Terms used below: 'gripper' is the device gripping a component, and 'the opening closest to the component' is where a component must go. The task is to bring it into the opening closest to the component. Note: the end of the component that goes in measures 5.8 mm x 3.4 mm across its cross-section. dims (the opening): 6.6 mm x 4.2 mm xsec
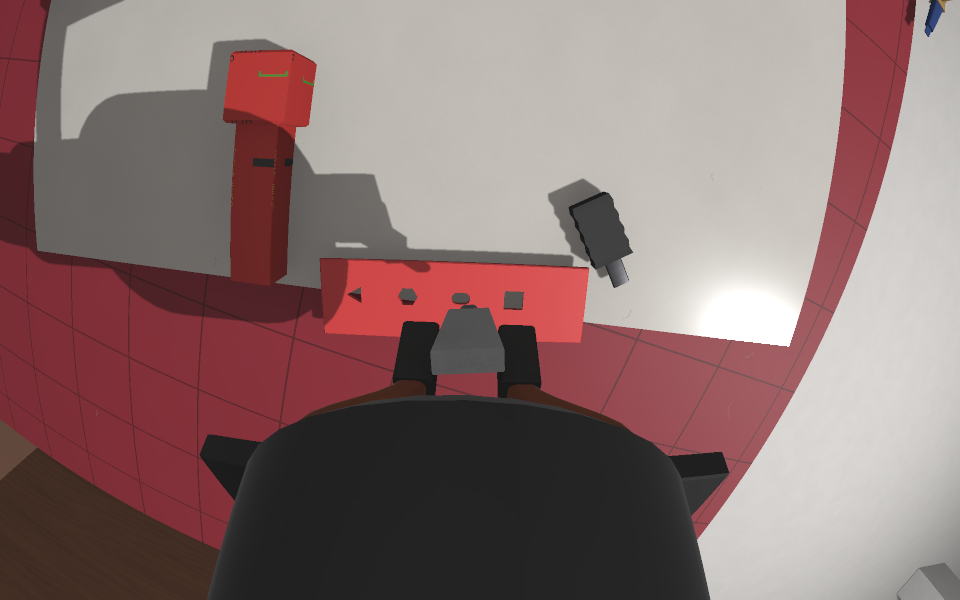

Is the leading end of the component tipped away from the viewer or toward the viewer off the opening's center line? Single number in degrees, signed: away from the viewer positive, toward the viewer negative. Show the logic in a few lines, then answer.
Leading end at (469, 309)
30 mm back along its center line: (468, 339)
If it were straight, that would be at (467, 347)
The difference has a component of 8.7 px toward the viewer
At about 3.59 px/mm, that's 8.7 / 3.59 = 2.4 mm
Its rear end leans asin(2.4 / 30) = 5° that way, so its leading end points away from the viewer
Final answer: +5
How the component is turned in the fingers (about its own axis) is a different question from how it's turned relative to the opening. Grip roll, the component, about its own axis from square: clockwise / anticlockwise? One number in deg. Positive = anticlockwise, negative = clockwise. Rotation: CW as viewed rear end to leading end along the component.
+5
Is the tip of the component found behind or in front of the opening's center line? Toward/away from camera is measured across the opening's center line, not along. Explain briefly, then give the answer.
Leading end at (469, 309), opening at (460, 298)
Gap along the axis ≈ 18.7 mm
Pushed straight in, it lands at (469, 292)
Its miss has a component of 6.8 px toward the viewer
Scale that way ≈ 2.67 px/mm
Offset = 6.8 / 2.67 = 2.5 mm
Final answer: in front
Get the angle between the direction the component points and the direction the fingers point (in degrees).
26°
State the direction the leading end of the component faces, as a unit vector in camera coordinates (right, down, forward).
[-0.02, -0.23, 0.97]
